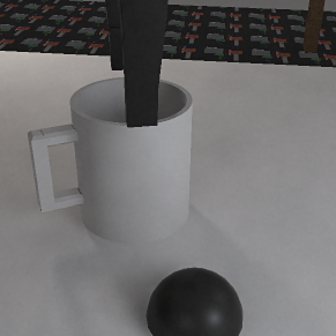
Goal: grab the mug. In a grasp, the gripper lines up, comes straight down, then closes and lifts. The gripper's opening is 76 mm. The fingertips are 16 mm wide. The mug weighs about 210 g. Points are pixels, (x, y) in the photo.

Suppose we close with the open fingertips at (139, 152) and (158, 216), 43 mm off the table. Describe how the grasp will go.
It's held firmly, and lifts cleanly.
